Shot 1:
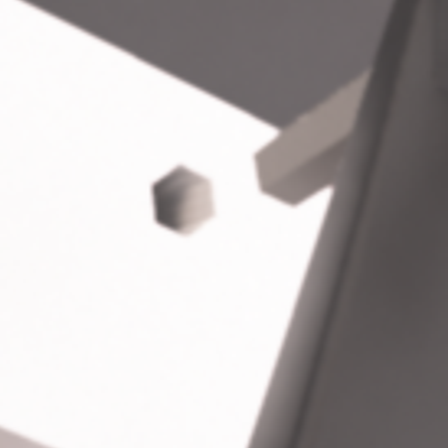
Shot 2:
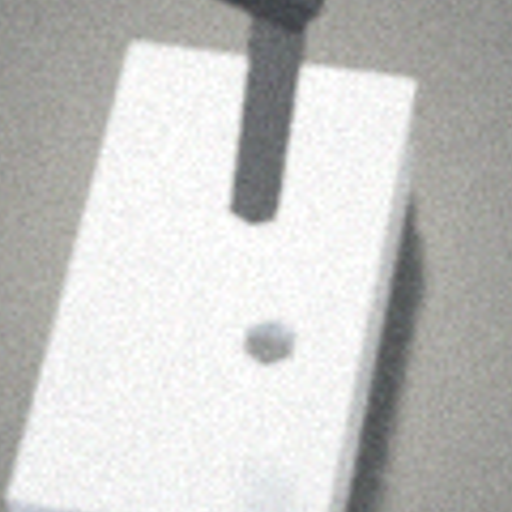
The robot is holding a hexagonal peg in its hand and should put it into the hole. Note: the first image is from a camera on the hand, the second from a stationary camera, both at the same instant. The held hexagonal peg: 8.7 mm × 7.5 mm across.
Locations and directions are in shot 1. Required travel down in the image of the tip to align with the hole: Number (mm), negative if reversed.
-0.7
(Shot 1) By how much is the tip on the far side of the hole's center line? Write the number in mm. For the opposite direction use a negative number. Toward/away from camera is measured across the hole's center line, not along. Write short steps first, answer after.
Shot 1: tip at (287, 170), hole at (184, 200)
Shot 2: tip at (255, 205), hole at (269, 341)
Let g be the gap along the axis, d the offset away from shot 1's camera, and s the offset downward in shot 1
s ≈ 0.7 mm
In shot 1 it looks 11.2 mm out along the axis: 0.4 g + 0.92 d = 11.2
In shot 2 it looks 19.3 mm out along the axis: 0.56 g - 0.71 d - 0.43 s = 19.3
Solving: g = 32.5 mm, d = -2.0 mm
So: -2.0
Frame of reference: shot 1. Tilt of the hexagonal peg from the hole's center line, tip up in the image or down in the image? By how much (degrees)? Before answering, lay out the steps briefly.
Tip at (287, 170)
10 mm back along its center line: (326, 144)
If it were straight, that would be at (328, 155)
The difference has a component of 11.1 px up in the image
At about 9.66 px/mm, that's 11.1 / 9.66 = 1.1 mm
Its rear end leans asin(1.1 / 10) = 6° that way, so its tip points down in the image
So: down, 6°
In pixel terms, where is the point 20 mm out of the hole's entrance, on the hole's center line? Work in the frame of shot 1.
(251, 176)
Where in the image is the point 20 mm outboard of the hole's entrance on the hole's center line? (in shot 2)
(267, 263)
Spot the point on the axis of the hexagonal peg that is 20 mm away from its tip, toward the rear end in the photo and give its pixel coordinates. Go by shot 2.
(268, 112)
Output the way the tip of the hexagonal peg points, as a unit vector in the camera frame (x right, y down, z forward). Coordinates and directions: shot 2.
[-0.08, 0.56, 0.83]
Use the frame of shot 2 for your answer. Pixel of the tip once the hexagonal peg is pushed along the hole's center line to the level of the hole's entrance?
(259, 335)
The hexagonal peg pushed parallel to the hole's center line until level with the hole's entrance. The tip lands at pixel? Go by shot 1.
(173, 210)
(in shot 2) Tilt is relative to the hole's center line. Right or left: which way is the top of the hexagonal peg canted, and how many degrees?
Right, 6 degrees
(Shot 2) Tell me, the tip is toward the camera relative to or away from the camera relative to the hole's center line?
away
